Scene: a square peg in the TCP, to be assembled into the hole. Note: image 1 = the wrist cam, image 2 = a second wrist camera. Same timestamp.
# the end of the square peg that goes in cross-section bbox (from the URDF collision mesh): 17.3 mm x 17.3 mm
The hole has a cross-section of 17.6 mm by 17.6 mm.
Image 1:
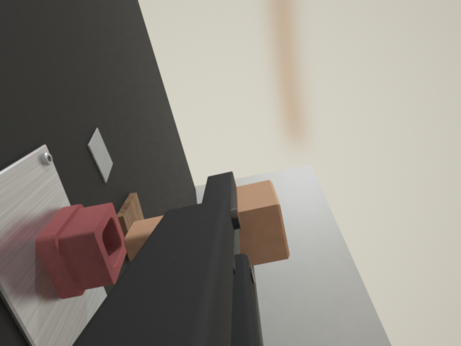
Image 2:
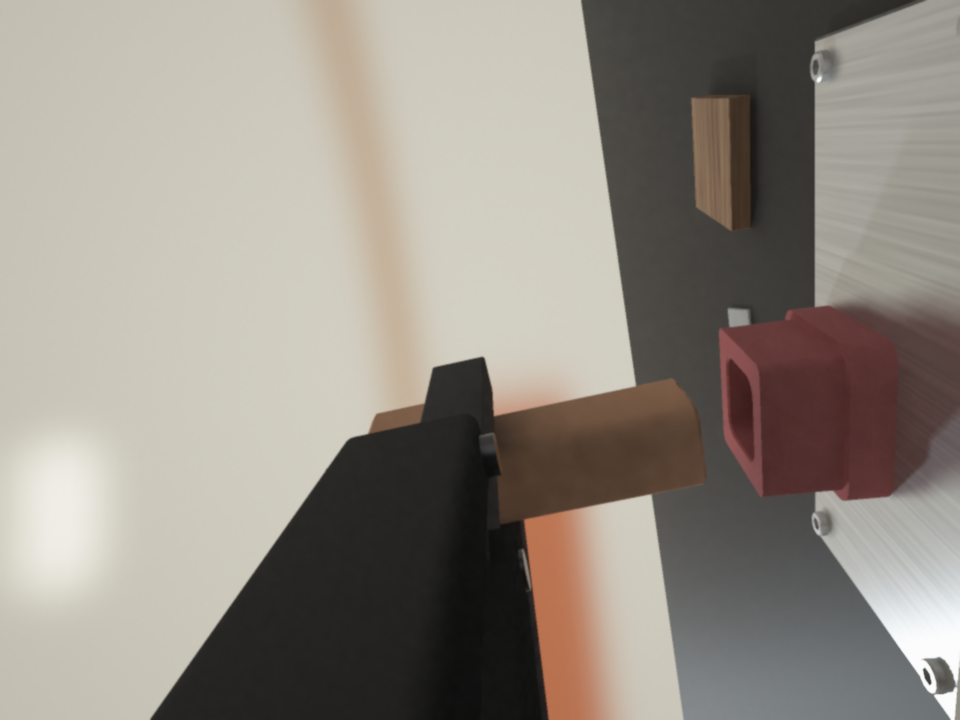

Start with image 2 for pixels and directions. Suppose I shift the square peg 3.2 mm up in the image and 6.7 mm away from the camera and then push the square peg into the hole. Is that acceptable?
No. Swing the square peg's back end 6° up in the image and 3° away from the camera, pivoting on its leading end. Roll it 3° counterclockwise, as seen from its back end. Then make that move, and slide it straight in.
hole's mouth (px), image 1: (113, 241)
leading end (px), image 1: (134, 246)
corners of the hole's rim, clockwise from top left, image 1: (112, 214), (123, 245), (113, 269), (101, 236)
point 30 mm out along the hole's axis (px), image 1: (178, 228)
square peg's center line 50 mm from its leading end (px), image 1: (249, 223)
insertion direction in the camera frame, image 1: [-0.98, 0.18, -0.03]
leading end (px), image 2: (690, 429)
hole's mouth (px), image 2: (739, 407)
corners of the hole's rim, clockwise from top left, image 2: (725, 353), (751, 383), (754, 466), (729, 428)
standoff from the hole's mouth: 11.4 mm
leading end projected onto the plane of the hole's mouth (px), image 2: (750, 422)
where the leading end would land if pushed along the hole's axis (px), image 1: (108, 251)

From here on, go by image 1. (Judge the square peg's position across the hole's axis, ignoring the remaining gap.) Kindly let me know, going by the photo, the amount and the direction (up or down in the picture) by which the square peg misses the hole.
Down, 3.9 mm

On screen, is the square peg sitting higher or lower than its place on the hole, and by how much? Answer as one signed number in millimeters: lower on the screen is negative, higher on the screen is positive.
-3.9 mm

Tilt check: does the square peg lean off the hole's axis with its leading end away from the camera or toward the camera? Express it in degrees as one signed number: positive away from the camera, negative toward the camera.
6

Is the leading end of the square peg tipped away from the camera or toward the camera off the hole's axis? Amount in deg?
away, 6°
